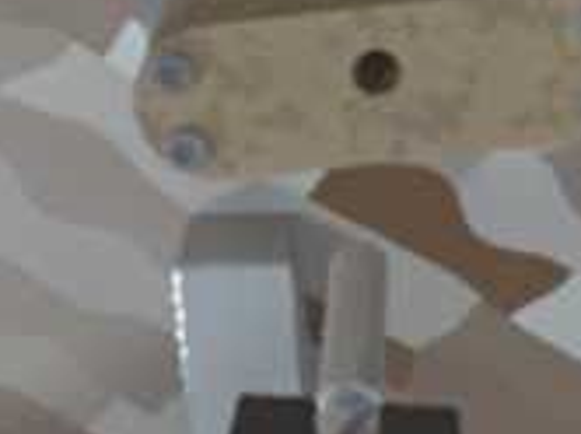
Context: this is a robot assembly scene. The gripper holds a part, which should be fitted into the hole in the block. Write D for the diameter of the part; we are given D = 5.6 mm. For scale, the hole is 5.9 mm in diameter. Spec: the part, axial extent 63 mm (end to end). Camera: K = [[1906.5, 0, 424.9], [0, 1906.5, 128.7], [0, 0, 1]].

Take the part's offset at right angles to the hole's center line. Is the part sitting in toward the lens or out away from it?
out

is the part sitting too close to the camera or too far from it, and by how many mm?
too far from the camera, 2.8 mm

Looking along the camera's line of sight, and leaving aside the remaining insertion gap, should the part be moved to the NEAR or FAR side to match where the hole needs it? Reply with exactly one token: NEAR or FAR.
NEAR
